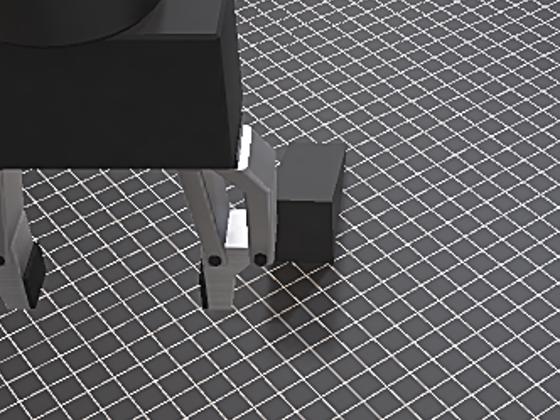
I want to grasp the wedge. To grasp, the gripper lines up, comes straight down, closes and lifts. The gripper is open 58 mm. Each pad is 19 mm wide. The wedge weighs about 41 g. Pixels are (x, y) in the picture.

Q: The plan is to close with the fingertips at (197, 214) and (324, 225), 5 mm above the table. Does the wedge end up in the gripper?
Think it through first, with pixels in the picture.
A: Way in: a finger hits the wedge at (334, 192).
Answer: No
